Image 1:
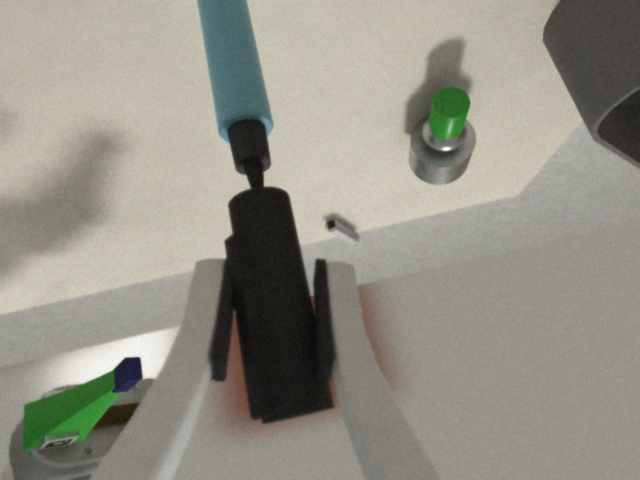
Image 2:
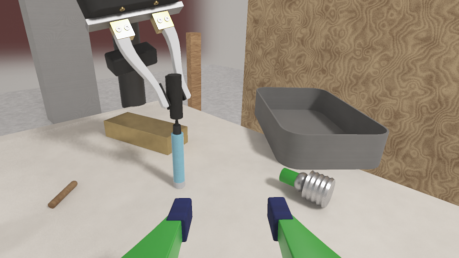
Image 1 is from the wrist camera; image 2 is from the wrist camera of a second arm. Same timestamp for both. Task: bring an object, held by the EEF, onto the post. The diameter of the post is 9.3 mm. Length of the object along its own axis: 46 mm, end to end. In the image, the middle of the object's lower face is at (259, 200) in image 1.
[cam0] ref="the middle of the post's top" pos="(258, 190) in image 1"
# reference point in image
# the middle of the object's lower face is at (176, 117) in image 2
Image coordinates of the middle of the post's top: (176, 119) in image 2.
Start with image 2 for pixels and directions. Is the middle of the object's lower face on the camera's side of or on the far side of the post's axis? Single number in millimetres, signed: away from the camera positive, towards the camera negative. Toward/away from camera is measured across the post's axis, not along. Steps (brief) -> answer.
Image 2: leading end at (176, 117), post at (176, 119)
Image 1: leading end at (259, 200), post at (258, 190)
Let g be the gap along the axis, d the offset away from image 2's camera, and s the offset to the right in image 2
s ≈ 0.1 mm
In image 2 it looks 1.9 mm out along the axis: 0.93 g + 0.36 d = 1.9
In image 1 it looks 2.3 mm out along the axis: 0.89 g - 0.4 d + 0.23 s = 2.3
Solving: g = 2.3 mm, d = -0.6 mm
Answer: -0.6

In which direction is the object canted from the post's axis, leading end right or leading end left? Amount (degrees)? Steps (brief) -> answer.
Leading end at (176, 117)
30 mm back along its center line: (175, 90)
If it were straight, that would be at (175, 90)
The difference has a component of 0.1 px left
At about 1.0 px/mm, that's 0.1 / 1.0 = 0.1 mm
Its rear end leans asin(0.1 / 30) = 0° that way
Answer: 0°

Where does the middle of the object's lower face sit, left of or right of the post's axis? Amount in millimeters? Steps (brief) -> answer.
Leading end at (176, 117), post at (176, 119)
Gap along the axis ≈ 2.3 mm
Pushed straight on, it lands at (176, 119)
Its miss has a component of 0.1 px right
Scale that way ≈ 0.95 px/mm
Offset = 0.1 / 0.95 = 0.1 mm
Answer: Right, 0.1 mm
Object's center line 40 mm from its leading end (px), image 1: (292, 383)
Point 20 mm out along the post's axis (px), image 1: (274, 274)
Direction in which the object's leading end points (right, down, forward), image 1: [-0.21, -0.92, 0.34]
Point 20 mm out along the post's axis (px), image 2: (175, 101)
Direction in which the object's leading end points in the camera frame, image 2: [-0.03, 0.92, 0.38]
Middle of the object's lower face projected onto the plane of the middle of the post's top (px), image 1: (257, 192)
